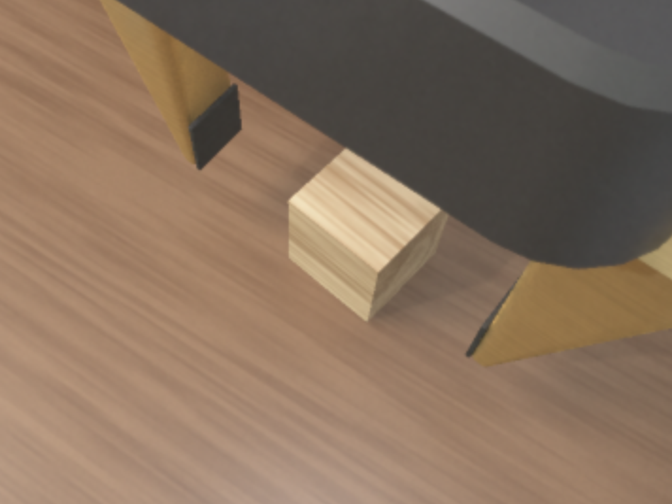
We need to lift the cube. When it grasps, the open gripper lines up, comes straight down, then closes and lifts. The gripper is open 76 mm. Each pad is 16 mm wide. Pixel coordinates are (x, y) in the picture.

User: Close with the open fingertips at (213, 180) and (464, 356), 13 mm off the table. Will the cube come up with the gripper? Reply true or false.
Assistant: true
